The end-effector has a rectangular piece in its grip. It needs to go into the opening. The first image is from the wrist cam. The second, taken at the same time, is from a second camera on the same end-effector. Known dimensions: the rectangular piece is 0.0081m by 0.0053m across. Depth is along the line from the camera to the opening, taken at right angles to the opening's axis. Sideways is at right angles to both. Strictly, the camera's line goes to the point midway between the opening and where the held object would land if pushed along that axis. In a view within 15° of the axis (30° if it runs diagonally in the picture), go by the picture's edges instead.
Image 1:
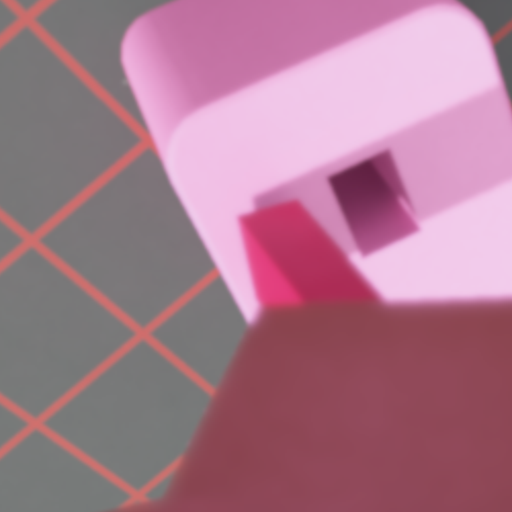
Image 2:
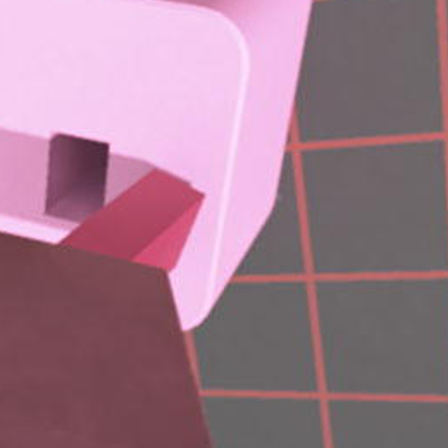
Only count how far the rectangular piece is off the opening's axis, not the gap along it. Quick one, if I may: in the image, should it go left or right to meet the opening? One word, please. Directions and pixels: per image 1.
right

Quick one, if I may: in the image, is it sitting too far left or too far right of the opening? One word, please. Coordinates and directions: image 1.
left

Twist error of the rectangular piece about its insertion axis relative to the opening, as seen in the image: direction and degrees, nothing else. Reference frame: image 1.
clockwise 13°

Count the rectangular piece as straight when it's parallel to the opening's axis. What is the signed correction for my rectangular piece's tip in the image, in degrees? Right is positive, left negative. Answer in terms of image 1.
5°

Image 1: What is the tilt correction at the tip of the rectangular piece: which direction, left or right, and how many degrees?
Right, 5°

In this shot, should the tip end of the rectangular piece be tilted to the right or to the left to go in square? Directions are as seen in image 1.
It should be tilted to the right.
